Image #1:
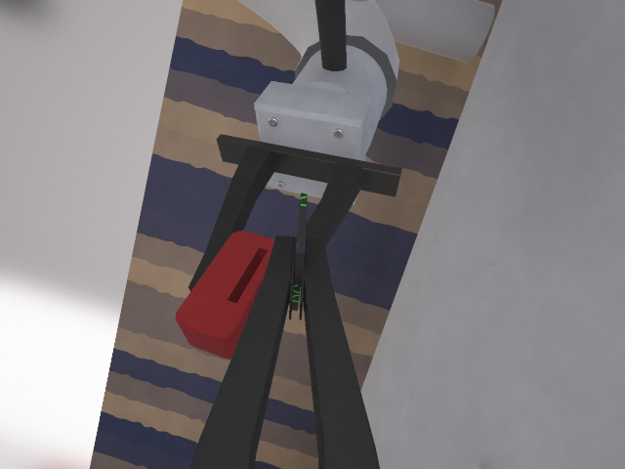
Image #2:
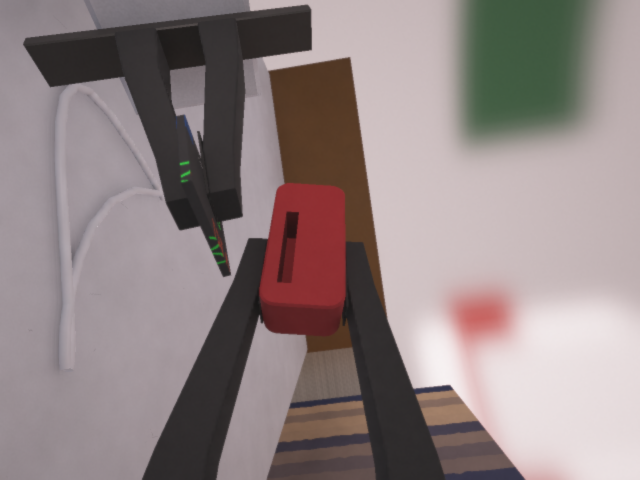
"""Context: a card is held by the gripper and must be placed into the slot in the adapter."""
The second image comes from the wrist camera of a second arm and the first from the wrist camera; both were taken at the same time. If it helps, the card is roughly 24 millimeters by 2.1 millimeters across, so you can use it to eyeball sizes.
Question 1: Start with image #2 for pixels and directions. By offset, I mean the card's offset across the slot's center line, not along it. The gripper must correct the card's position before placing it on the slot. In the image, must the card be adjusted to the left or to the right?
To the right
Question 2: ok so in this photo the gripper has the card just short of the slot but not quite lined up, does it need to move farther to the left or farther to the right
farther to the right
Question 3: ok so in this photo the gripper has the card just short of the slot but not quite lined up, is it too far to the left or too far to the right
too far to the left
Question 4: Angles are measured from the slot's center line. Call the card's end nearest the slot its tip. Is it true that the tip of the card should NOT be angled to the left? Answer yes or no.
no
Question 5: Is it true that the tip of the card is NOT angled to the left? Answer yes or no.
yes
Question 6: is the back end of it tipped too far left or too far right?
left
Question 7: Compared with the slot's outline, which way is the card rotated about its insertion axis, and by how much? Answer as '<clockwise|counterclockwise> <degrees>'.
counterclockwise 19
